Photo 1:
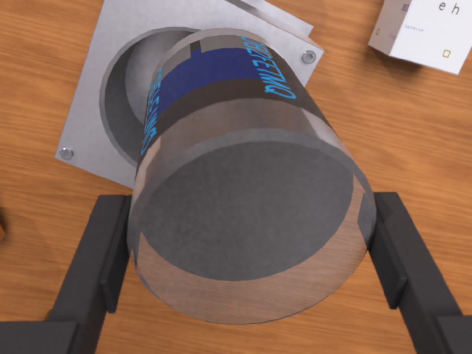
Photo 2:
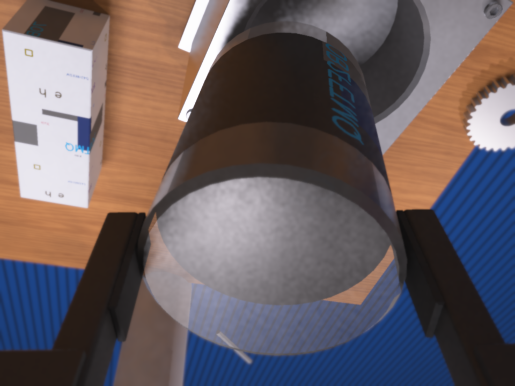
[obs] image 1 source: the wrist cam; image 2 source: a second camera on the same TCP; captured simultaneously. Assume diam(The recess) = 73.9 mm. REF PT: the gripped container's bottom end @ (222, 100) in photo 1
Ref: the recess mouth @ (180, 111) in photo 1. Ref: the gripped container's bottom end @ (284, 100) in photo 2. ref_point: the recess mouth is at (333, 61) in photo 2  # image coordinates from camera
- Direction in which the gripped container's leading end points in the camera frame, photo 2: [0.08, -0.60, 0.79]
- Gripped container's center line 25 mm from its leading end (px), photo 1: (228, 125)
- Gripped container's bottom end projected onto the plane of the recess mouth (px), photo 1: (223, 92)
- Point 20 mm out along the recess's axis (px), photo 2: (340, 87)

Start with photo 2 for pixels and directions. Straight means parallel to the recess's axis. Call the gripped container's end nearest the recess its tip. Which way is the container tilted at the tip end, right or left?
Right

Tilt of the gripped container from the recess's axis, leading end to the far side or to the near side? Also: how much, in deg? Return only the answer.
8° to the far side

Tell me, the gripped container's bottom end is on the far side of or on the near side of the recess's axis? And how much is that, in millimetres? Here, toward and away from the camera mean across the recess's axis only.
4 mm to the far side
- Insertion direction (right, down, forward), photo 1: [-0.01, -0.43, 0.90]

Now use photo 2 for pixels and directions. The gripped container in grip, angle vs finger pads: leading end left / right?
Right
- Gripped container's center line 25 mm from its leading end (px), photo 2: (281, 131)

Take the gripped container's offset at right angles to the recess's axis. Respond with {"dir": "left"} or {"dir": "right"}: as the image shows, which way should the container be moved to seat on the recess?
{"dir": "right"}

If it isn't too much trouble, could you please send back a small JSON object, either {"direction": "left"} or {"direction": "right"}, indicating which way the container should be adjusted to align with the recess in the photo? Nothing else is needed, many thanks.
{"direction": "right"}
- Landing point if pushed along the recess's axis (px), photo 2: (282, 81)
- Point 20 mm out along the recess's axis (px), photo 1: (176, 124)
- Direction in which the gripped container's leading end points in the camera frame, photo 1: [-0.11, -0.53, 0.84]

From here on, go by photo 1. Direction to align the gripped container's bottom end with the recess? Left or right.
Left
